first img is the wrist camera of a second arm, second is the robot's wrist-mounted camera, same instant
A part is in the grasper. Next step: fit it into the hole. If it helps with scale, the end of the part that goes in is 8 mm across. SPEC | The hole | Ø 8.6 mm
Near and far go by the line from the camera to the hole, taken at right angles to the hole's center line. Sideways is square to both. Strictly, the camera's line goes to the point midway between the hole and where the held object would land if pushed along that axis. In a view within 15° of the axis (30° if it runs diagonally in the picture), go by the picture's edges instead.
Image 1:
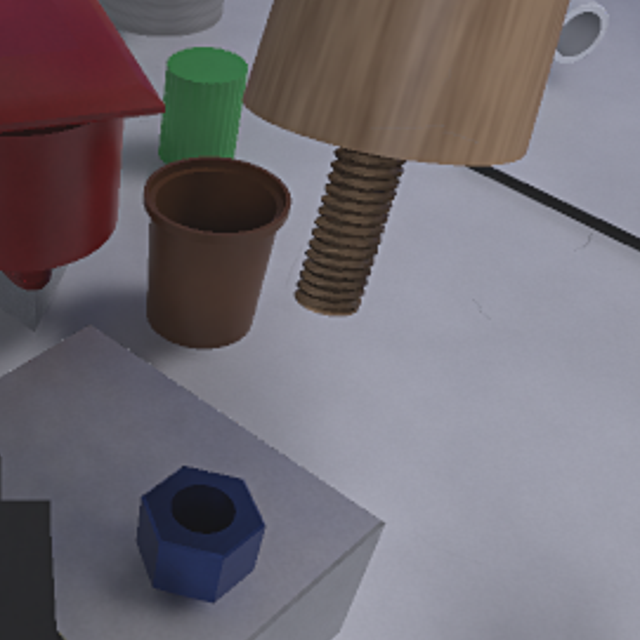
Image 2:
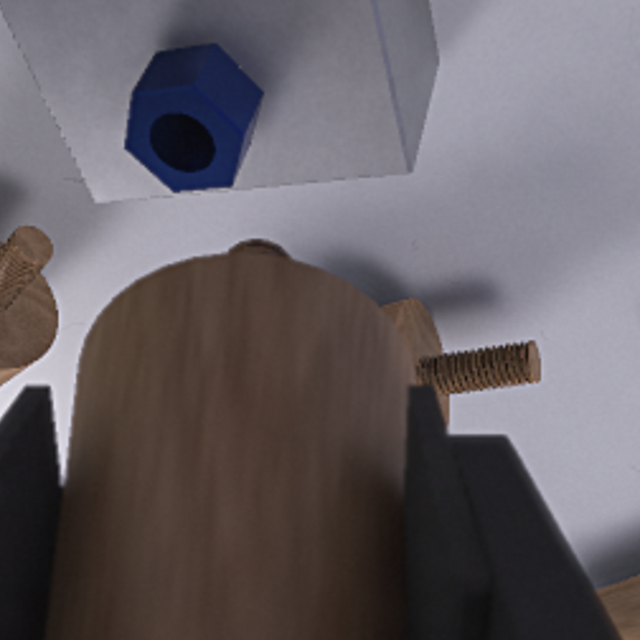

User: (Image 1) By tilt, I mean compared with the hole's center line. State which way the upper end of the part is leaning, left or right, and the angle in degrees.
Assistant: Right, 2 degrees
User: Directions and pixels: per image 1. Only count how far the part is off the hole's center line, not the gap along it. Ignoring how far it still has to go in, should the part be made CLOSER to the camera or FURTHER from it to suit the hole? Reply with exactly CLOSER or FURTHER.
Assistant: CLOSER
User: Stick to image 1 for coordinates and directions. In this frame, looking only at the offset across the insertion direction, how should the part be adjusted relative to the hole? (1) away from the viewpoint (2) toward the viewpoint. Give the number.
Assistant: 2
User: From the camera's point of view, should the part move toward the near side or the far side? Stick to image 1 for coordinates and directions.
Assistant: Toward the near side.
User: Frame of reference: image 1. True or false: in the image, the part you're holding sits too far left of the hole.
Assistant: False
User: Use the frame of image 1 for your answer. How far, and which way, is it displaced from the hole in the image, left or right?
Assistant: 9.0 mm right
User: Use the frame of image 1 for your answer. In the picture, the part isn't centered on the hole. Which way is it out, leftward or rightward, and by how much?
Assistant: Rightward, 9.0 mm
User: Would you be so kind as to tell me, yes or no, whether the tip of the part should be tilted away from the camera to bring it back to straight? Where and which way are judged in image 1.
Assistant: Yes
